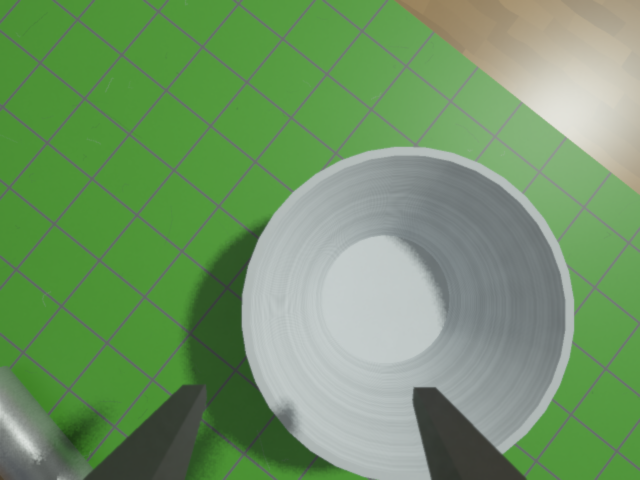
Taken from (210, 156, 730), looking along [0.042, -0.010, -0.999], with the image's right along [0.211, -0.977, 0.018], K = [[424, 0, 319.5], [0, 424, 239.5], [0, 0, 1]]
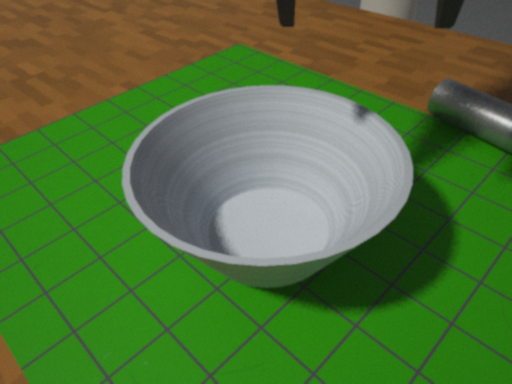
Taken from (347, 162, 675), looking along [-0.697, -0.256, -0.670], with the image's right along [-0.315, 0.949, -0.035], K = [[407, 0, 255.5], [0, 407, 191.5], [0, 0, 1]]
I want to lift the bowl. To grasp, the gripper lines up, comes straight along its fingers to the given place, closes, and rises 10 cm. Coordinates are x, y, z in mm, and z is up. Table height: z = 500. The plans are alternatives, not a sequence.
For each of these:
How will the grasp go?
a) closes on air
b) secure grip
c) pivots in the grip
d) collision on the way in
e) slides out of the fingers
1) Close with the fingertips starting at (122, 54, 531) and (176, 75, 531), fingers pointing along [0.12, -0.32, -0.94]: c
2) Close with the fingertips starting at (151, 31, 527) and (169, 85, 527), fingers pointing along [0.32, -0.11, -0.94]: c
